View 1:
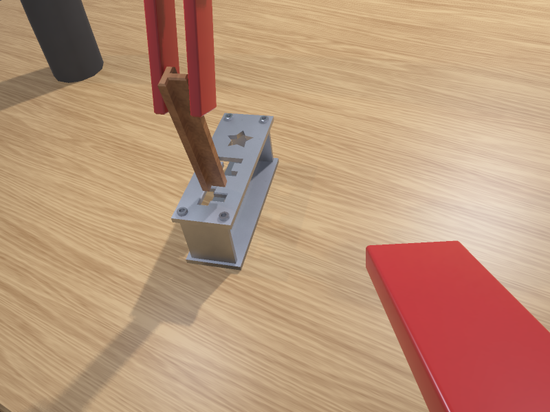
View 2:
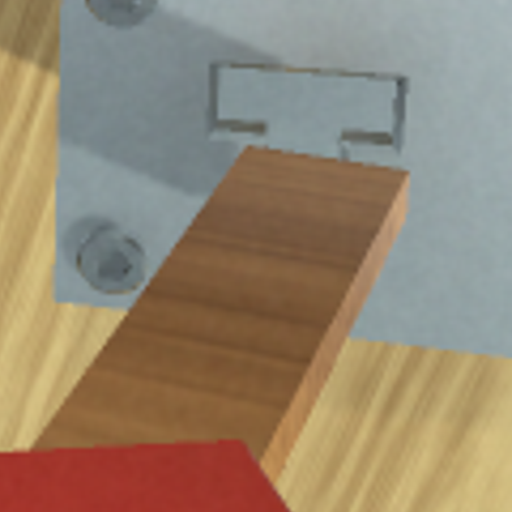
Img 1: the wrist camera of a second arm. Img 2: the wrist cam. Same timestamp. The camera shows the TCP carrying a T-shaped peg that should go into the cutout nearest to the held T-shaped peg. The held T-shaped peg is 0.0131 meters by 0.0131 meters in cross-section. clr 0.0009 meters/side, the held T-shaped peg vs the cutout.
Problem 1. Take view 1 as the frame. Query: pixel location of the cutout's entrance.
(213, 196)

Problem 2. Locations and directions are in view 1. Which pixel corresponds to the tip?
(216, 184)

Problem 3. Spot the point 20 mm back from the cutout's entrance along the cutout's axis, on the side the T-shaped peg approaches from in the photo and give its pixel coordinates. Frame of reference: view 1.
(207, 172)

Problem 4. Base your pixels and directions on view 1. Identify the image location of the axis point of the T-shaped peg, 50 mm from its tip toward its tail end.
(194, 128)

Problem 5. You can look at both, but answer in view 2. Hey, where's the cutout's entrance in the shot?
(301, 153)

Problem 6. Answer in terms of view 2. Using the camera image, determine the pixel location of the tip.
(324, 224)

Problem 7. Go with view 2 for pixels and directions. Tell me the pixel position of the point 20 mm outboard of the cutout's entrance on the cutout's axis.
(293, 245)

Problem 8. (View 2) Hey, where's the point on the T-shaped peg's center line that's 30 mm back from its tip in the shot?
(235, 379)

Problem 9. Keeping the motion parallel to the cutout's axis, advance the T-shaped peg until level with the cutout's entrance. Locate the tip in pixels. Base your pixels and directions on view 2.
(326, 184)

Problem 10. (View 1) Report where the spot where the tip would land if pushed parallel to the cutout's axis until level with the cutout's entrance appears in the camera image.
(218, 194)

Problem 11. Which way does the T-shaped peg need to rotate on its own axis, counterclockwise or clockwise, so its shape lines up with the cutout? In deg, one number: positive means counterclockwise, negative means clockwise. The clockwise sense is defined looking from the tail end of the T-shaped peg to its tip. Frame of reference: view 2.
0

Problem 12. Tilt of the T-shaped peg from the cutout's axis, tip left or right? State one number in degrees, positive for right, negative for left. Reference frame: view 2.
10

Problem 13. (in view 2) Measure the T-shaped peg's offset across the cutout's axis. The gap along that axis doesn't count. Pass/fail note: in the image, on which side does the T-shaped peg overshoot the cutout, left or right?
Right

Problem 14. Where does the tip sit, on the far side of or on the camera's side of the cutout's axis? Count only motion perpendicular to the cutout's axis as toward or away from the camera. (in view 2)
far side

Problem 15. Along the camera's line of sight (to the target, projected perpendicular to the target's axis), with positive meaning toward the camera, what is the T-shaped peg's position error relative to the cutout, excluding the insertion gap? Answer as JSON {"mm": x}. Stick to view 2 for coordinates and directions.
{"mm": -2.7}
